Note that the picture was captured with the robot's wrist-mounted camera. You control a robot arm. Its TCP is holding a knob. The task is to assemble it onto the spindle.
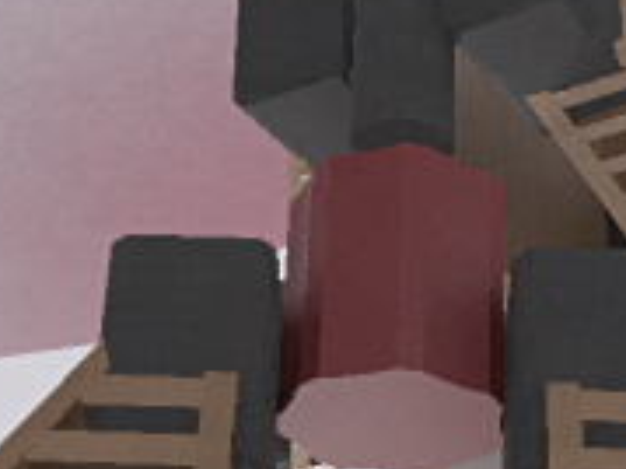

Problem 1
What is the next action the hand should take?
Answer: It's lined up and straight, so guide it straight on.
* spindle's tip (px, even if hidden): (400, 166)
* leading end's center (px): (399, 204)
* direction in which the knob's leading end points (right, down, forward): [0.05, -0.83, 0.55]
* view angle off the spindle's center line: 56°
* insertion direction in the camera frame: [0.04, -0.84, 0.55]
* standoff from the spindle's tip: 3.0 mm
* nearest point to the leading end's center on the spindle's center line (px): (399, 203)
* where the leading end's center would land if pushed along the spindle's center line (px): (400, 167)
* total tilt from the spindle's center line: 0°
